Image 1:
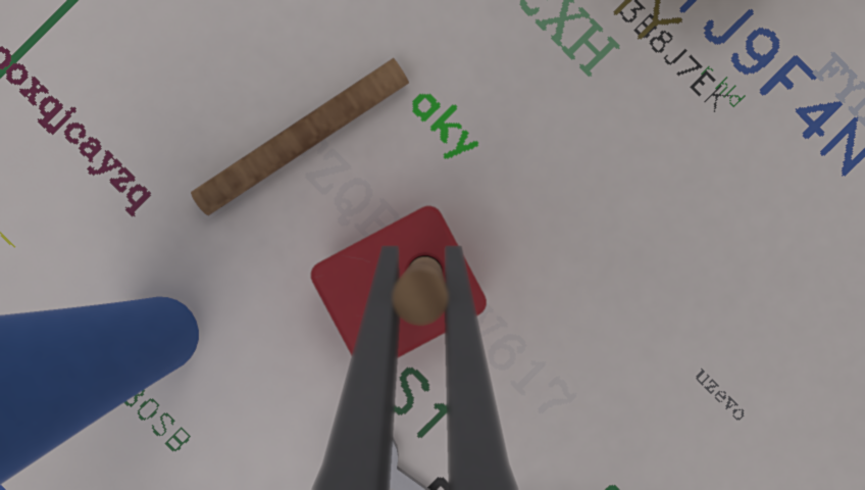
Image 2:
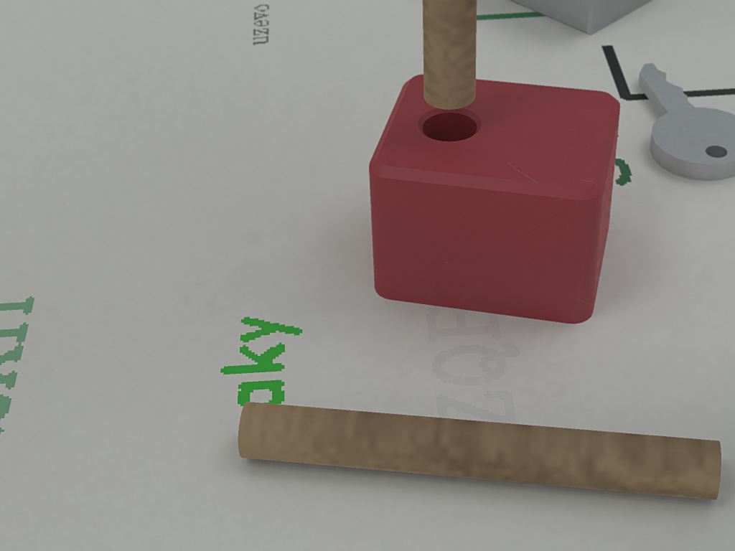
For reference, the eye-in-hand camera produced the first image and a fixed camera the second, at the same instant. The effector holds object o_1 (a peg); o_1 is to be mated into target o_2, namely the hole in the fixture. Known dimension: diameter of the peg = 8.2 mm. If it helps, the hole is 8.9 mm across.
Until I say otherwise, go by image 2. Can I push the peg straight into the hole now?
Yes. It's lined up and straight, so slide it straight in.
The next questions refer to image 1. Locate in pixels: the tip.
(424, 274)
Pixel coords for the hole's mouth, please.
(425, 272)
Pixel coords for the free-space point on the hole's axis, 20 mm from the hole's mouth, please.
(424, 277)
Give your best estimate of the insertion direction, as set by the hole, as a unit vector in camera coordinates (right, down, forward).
[0.00, -0.01, 1.00]
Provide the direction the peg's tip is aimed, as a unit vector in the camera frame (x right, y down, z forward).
[0.00, -0.01, 1.00]
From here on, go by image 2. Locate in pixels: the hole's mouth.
(449, 123)
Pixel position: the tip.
(449, 95)
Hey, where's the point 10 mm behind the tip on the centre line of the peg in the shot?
(449, 40)
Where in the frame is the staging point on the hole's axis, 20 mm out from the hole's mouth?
(449, 12)
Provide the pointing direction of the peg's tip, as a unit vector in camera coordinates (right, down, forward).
[0.04, 0.77, 0.64]
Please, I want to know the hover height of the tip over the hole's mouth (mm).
5
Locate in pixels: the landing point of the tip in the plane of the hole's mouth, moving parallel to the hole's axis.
(449, 123)
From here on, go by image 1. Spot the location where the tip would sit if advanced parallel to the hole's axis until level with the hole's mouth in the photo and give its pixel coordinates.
(425, 273)
